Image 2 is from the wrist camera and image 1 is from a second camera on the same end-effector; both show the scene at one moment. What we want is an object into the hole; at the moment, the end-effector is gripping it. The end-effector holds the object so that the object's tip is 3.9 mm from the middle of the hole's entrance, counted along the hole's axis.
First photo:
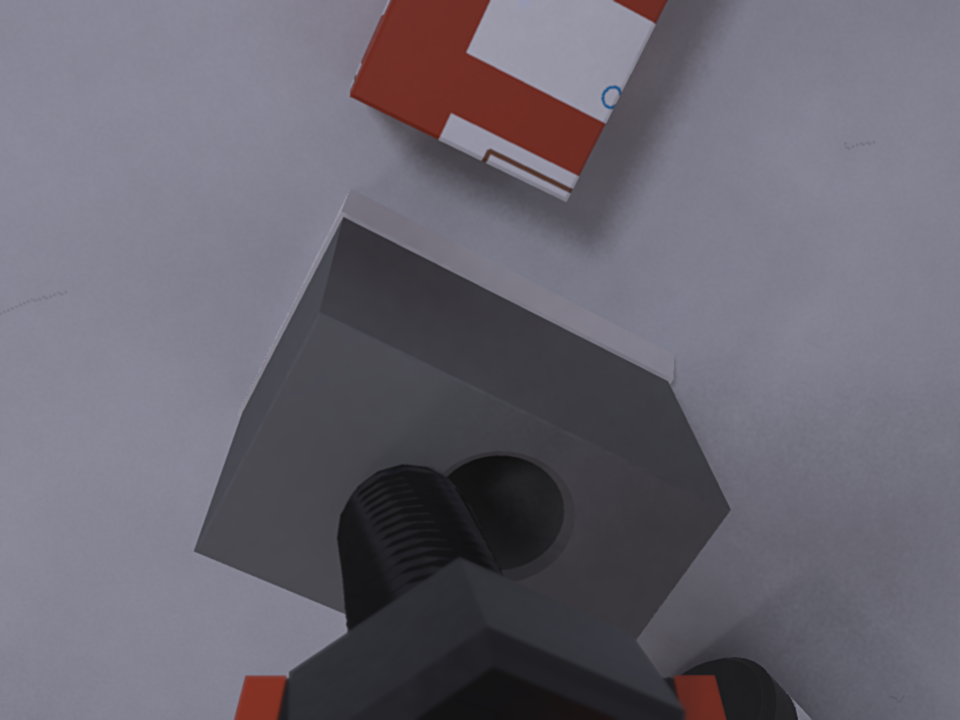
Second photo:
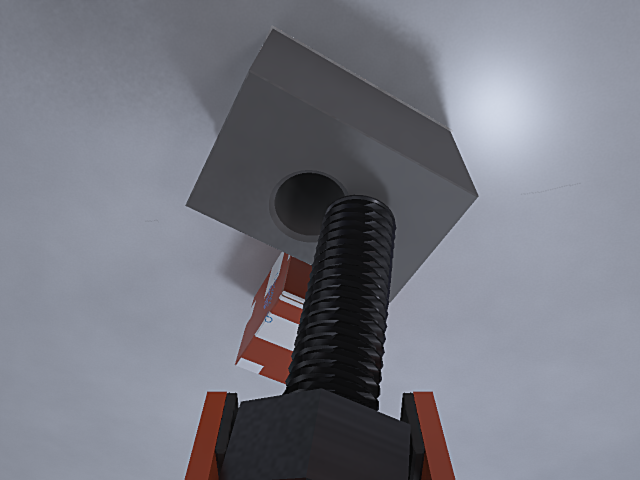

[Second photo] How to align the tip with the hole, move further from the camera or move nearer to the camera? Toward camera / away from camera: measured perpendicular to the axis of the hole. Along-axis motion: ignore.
Nearer
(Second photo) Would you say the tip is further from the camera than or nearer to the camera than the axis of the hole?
Further
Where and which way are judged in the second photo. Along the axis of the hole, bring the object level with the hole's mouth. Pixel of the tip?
(359, 213)
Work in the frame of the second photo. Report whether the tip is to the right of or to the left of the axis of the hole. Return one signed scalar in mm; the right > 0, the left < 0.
13.8
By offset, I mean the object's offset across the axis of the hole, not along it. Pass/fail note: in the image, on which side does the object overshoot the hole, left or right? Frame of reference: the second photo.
Right
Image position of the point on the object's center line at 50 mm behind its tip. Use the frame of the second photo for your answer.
(333, 386)
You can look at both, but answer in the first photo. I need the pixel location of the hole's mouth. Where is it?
(498, 519)
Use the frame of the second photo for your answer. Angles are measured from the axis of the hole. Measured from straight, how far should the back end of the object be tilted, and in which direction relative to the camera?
13.2°, toward the camera
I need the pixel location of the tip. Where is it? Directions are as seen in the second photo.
(359, 220)
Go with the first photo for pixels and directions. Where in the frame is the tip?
(405, 528)
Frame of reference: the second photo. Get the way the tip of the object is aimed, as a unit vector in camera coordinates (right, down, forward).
[0.16, -0.71, 0.68]
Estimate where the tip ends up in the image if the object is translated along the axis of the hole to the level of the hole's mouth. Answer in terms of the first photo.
(405, 514)
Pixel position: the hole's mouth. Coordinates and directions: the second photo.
(310, 207)
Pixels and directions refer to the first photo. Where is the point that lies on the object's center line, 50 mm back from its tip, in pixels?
(453, 690)
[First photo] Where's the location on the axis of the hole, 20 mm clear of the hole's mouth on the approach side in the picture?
(507, 599)
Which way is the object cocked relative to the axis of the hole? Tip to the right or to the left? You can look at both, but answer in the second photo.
Right
